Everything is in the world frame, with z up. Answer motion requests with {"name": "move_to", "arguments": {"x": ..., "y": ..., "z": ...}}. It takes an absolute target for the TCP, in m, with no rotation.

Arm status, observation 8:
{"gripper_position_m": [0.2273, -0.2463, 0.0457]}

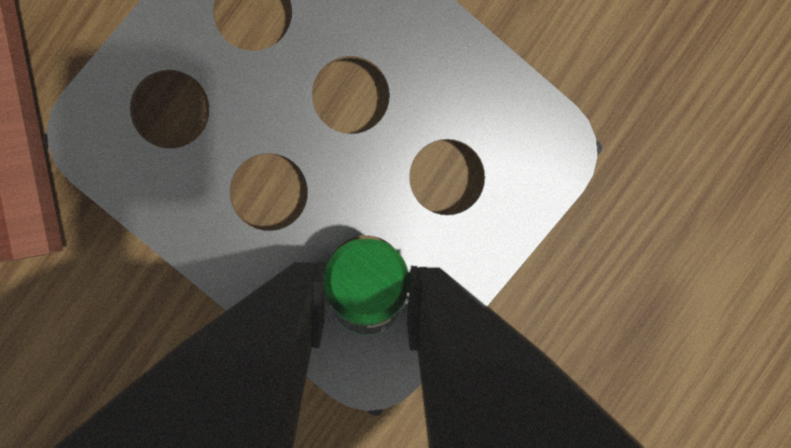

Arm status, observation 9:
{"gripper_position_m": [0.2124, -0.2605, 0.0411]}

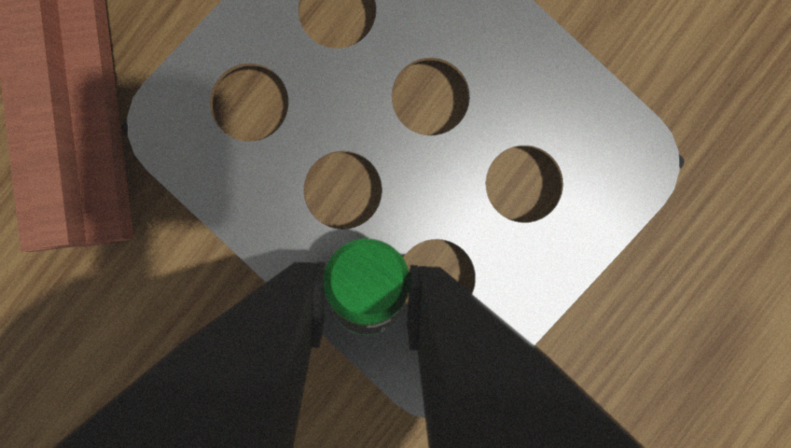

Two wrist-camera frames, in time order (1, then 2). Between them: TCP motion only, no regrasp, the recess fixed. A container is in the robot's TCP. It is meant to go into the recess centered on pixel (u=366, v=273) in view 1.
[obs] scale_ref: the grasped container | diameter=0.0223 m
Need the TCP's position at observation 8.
[0.2273, -0.2463, 0.0457]
